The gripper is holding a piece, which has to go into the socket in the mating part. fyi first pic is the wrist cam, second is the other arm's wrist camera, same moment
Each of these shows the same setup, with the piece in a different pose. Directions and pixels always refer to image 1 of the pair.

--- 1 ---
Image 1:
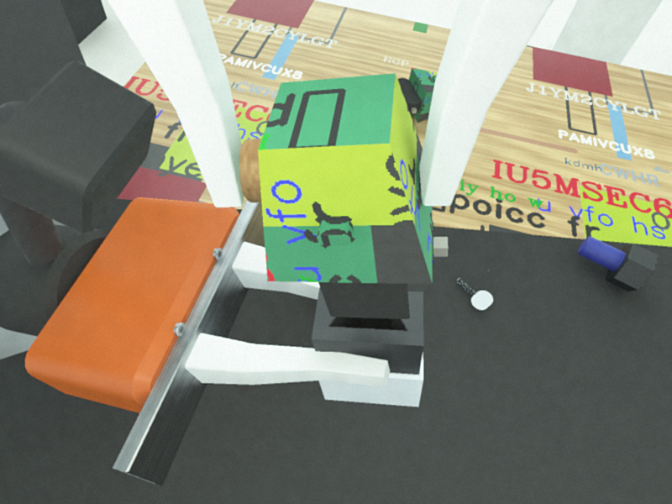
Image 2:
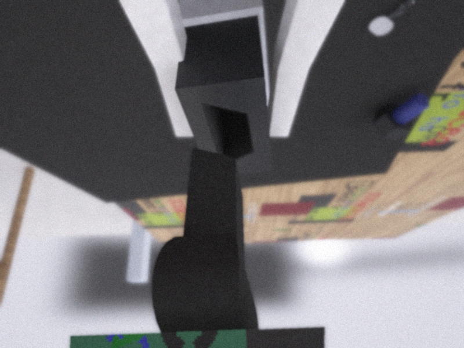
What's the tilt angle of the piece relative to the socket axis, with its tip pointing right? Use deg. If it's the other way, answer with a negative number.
4.4
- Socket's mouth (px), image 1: x=368, y=315

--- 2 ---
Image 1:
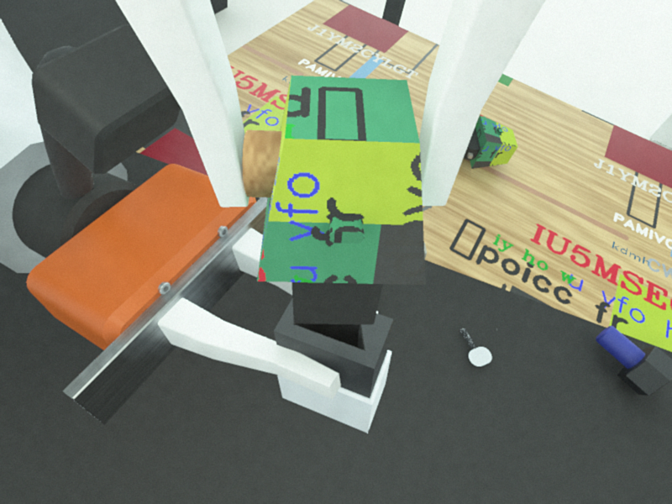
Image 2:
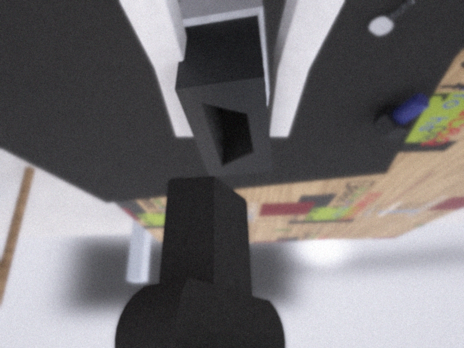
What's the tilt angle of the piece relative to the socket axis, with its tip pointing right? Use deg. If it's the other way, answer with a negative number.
-2.7
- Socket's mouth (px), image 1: x=334, y=324

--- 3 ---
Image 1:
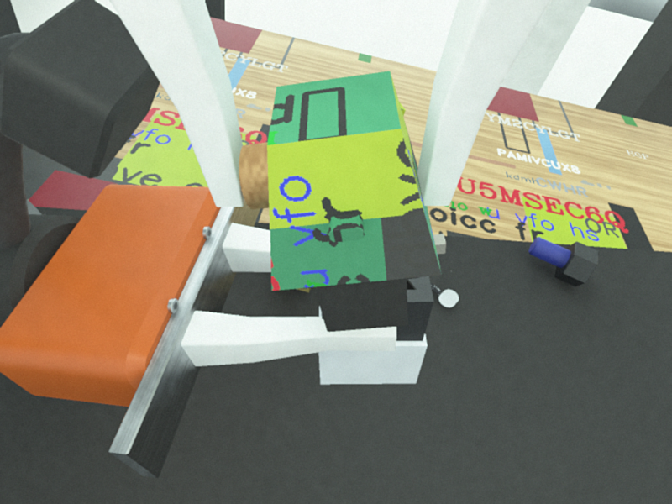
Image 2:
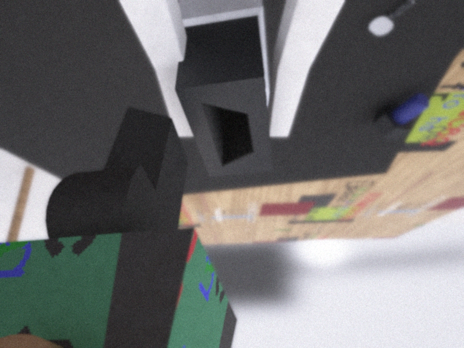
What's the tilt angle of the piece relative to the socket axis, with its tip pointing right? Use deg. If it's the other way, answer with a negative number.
7.9
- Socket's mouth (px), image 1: x=375, y=277
